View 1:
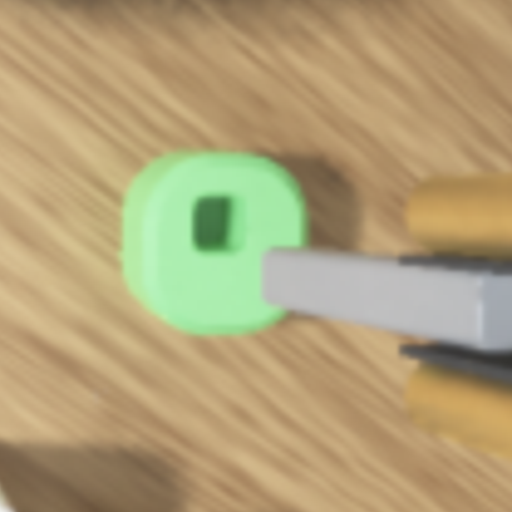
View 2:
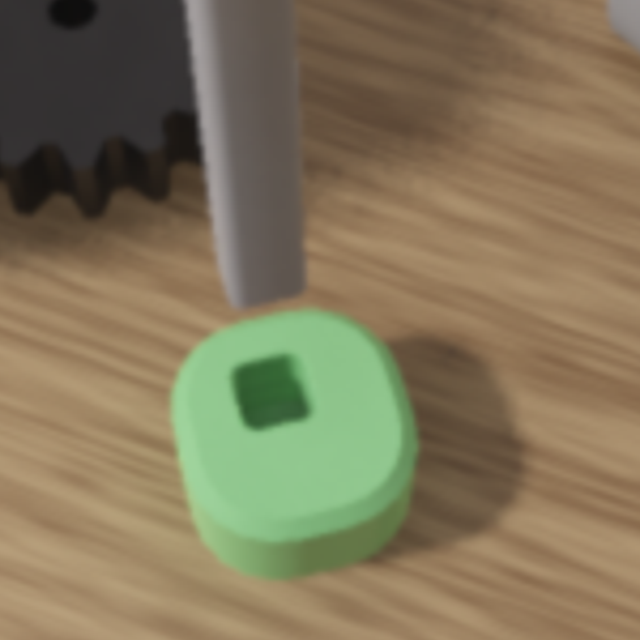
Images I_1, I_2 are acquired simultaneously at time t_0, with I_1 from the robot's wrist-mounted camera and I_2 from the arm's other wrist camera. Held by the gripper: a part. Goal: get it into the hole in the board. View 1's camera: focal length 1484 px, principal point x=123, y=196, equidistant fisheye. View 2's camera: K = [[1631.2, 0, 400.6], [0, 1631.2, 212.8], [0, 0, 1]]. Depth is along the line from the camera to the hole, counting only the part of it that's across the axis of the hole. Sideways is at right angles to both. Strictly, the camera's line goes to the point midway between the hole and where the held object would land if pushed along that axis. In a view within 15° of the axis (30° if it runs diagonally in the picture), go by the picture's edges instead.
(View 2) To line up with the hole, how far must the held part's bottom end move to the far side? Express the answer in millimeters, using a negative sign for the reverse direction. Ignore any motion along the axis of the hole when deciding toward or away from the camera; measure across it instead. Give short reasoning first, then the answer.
View 2: leading end at x=262, y=271, hole at x=273, y=390
View 1: leading end at x=288, y=276, hole at x=220, y=224
Let g be the gap along the axis, d the offset away from view 2's camera, and s the offset to the right in view 2
s ≈ -0.6 mm
In view 2 it looks 10.9 mm out along the axis: 0.43 g + 0.9 d = 10.9
In view 1 it looks 3.4 mm across the axis (down is positive): -0.99 d - 0.13 s = 3.4
Solving: g = 32.4 mm, d = -3.4 mm
Final answer: 3.4
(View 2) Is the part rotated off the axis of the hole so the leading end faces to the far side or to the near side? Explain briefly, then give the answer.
Leading end at x=262, y=271
30 mm back along its center line: x=244, y=52
If it were straight, that would be at x=252, y=78
The difference has a component of 27.1 px to the far side
At about 10.41 px/mm, that's 27.1 / 10.41 = 2.6 mm
Its rear end leans asin(2.6 / 30) = 5° that way, so its leading end points to the near side
Final answer: Near side
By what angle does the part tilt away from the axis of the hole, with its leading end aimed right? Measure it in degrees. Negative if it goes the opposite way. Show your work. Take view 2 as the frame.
Leading end at x=262, y=271
30 mm back along its center line: x=244, y=52
If it were straight, that would be at x=252, y=78
The difference has a component of 7.3 px left
At about 13.02 px/mm, that's 7.3 / 13.02 = 0.6 mm
Its rear end leans asin(0.6 / 30) = 1° that way, so its leading end points right
Final answer: 1
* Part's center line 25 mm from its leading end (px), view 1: x=366, y=287
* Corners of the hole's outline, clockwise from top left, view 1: x=194, y=195, x=249, y=195, x=247, y=252, x=192, y=253
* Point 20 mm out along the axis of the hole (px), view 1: x=266, y=240
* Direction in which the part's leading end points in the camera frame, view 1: [-0.24, 0.00, 0.97]
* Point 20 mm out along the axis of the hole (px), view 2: x=270, y=303
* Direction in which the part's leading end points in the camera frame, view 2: [-0.02, 0.60, 0.80]
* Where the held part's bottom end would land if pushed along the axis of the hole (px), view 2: x=269, y=418
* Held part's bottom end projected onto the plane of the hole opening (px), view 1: x=212, y=245
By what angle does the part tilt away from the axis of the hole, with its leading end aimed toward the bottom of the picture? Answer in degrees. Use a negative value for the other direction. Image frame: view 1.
5
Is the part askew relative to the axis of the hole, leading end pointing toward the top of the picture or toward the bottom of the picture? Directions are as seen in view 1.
Down
